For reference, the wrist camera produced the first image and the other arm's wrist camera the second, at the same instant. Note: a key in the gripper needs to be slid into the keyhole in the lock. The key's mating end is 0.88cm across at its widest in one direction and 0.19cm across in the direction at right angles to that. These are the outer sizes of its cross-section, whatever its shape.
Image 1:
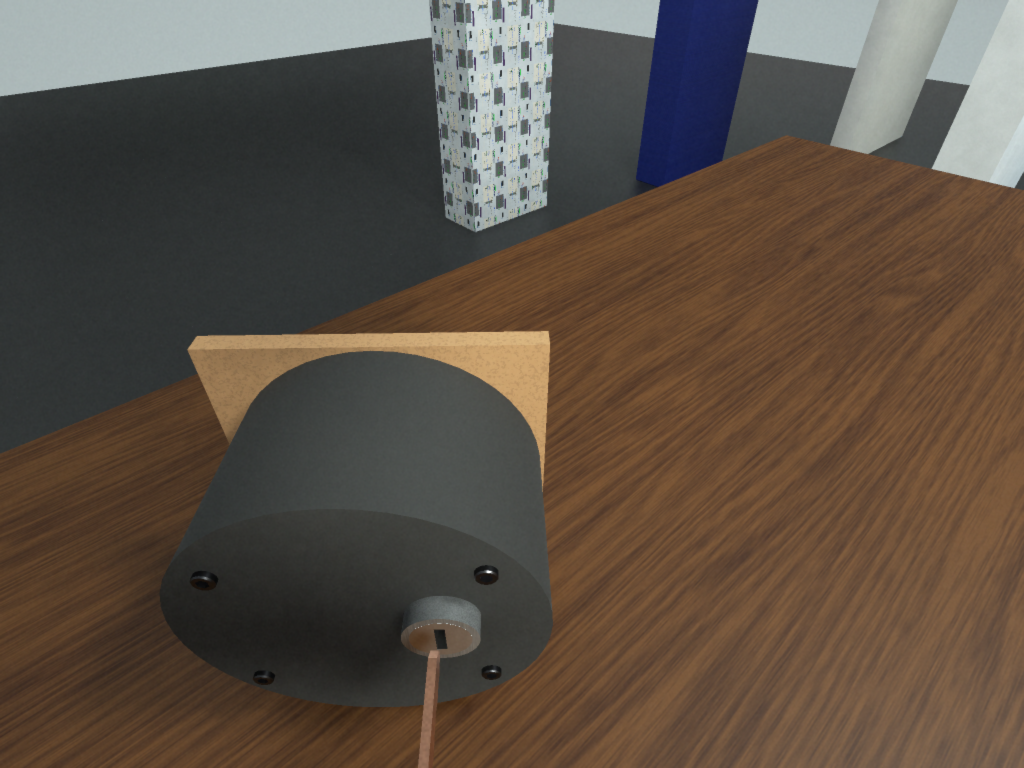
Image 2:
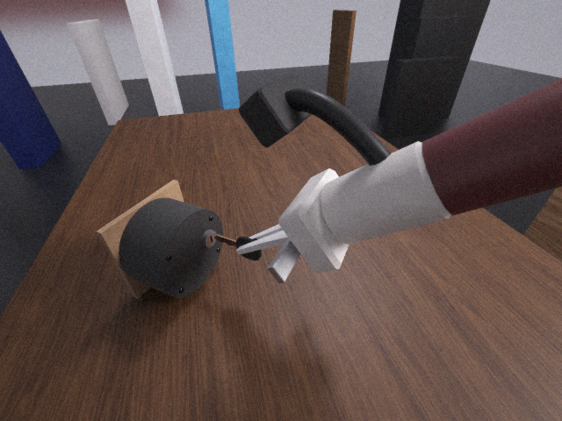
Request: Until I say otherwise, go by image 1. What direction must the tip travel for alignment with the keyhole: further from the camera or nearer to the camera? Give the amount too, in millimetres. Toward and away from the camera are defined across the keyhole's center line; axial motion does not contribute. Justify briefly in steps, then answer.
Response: Image 1: tip at (435, 653), keyhole at (440, 639)
Image 2: tip at (215, 237), keyhole at (211, 239)
Let g be the gap along the axis, d the offset away from image 1's camera, and s the offset to the right in image 1
s ≈ -1.0 mm
In image 1 it looks 2.9 mm out along the axis: 0.89 g + 0.45 d = 2.9
In image 2 it looks -3.4 mm across the axis (down is positive): 0.71 d - 0.7 s = -3.4
Solving: g = 6.2 mm, d = -5.8 mm
So: Further, 5.8 mm
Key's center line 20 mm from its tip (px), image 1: (426, 757)
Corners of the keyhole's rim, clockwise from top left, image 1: (433, 629), (444, 629), (447, 648), (437, 649)
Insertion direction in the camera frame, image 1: [-0.02, -0.63, 0.77]
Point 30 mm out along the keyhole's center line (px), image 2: (235, 247)
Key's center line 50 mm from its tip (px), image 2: (257, 251)
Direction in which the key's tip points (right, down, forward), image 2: [-0.90, -0.25, 0.35]
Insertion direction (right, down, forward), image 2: [-0.90, -0.25, 0.35]
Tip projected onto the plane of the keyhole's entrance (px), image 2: (210, 235)
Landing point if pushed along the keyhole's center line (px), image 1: (437, 626)
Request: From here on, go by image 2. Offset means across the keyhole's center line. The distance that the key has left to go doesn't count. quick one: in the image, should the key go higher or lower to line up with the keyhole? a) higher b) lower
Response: b
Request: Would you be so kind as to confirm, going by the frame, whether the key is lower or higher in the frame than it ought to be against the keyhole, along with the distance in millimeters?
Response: Higher, 3.4 mm
